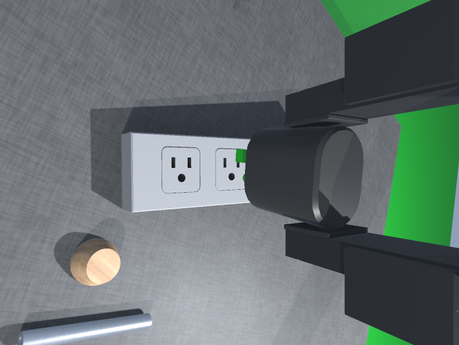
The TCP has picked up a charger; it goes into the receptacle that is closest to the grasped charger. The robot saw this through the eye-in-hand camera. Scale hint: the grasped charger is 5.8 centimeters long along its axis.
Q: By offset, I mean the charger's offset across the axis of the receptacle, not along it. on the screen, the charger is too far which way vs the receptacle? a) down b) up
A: b
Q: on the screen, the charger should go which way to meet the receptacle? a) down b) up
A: a
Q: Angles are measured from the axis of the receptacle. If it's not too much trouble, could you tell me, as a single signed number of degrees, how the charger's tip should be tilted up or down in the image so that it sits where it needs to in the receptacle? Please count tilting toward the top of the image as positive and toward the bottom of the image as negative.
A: -5°
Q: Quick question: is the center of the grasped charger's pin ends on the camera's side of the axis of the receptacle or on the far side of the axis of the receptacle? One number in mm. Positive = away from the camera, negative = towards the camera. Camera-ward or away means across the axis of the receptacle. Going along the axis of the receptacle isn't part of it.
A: -4.4
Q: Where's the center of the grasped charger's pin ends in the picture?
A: (246, 165)
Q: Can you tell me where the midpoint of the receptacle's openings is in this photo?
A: (181, 169)
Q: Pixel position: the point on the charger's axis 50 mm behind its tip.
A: (324, 176)
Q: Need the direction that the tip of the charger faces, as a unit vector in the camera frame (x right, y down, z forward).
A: [-0.54, -0.10, 0.84]
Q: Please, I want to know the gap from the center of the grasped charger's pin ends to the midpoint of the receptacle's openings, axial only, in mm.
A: 83.5 mm
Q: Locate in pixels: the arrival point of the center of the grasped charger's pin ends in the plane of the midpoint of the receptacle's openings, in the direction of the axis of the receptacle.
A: (176, 166)
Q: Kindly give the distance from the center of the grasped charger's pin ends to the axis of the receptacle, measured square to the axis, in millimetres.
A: 5.0 mm
